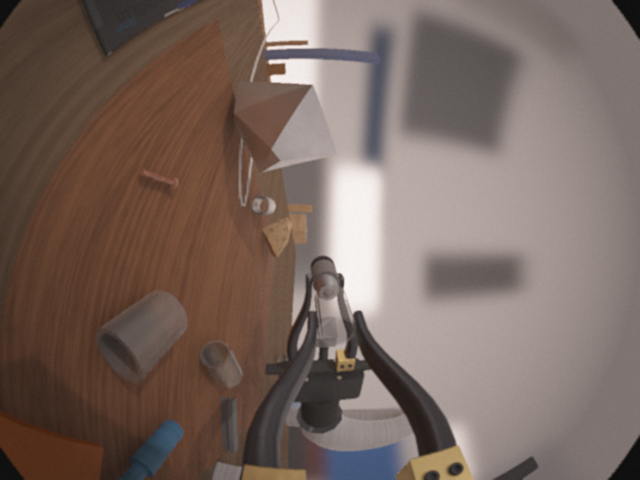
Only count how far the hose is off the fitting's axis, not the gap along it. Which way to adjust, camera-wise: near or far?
Far.
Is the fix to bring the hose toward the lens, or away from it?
Away from the lens, 7 mm.
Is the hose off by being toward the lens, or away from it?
Toward the lens, 7 mm.
